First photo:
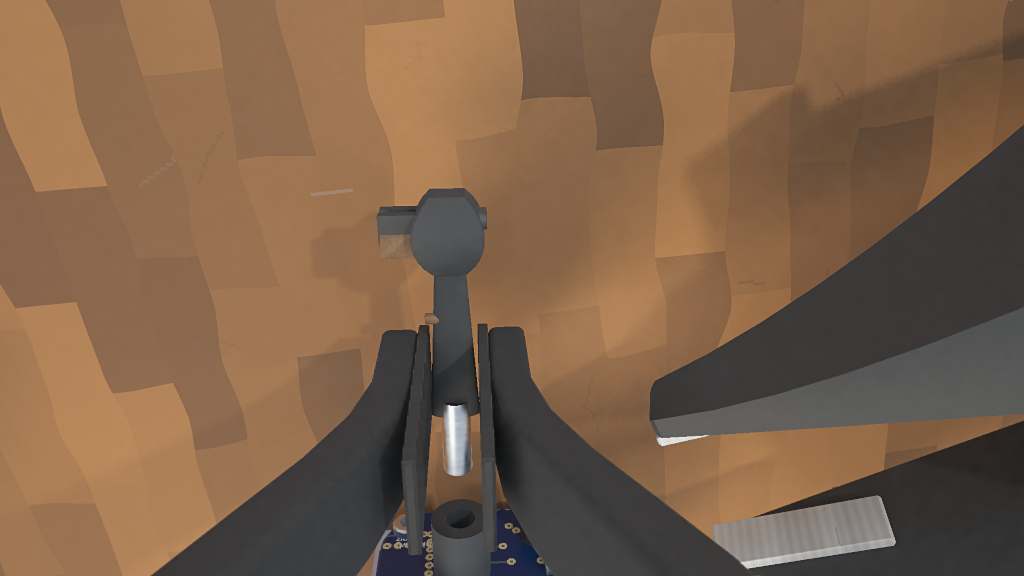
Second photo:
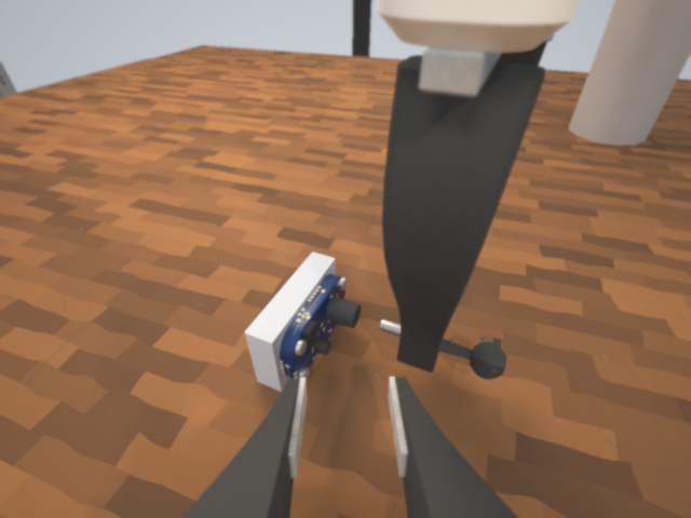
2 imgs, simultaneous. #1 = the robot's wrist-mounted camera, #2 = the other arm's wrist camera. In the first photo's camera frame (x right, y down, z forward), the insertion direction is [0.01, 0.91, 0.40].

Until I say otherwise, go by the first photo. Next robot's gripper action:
It's lined up and straight, so guide it straight in.
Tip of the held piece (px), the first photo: (458, 467)
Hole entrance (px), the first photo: (460, 518)
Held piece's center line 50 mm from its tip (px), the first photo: (447, 204)
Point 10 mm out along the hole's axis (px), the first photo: (458, 475)
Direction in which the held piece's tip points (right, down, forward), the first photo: [0.01, 0.92, 0.40]
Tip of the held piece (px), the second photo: (381, 324)
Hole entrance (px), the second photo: (356, 316)
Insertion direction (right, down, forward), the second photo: [-0.91, -0.26, 0.31]
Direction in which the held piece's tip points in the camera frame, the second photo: [-0.91, -0.26, 0.31]
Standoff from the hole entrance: 12 mm
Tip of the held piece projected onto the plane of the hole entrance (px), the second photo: (356, 316)
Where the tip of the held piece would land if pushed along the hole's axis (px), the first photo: (460, 518)
